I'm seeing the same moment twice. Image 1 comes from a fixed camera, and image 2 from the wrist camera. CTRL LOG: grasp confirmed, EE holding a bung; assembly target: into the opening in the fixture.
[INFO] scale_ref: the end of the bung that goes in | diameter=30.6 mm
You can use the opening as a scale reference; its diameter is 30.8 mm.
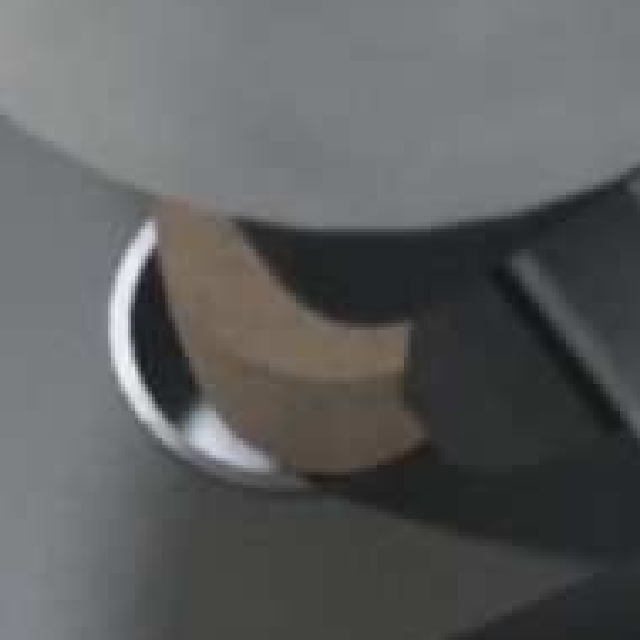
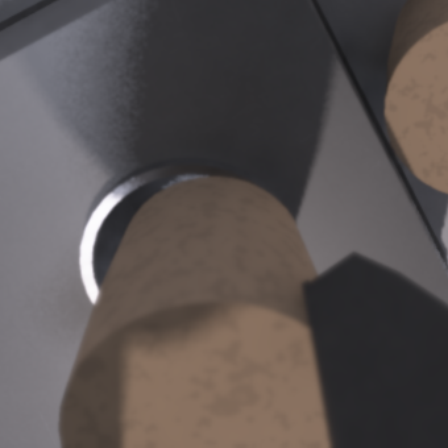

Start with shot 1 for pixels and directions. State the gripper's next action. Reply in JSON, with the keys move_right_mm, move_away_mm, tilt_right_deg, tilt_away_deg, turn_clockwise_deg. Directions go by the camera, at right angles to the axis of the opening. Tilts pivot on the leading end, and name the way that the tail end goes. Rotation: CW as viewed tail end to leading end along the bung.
{"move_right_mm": -4.5, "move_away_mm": 3.7, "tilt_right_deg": 1, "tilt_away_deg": 1, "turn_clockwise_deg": 0}
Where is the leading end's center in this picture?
(329, 339)
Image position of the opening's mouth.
(284, 322)
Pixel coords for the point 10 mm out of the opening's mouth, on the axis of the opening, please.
(286, 285)
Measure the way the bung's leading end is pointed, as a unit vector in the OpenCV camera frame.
[0.00, 0.44, 0.90]
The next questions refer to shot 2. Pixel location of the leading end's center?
(213, 258)
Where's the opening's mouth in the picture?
(190, 264)
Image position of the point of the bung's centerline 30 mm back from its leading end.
(212, 397)
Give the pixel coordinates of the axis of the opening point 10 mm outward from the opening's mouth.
(187, 300)
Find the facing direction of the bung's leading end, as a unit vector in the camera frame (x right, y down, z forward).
[-0.06, -0.37, 0.93]
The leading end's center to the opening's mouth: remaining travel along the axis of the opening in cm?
0.59 cm
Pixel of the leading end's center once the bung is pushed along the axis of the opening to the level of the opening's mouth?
(213, 238)
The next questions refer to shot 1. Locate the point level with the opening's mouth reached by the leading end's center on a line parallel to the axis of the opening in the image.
(328, 360)
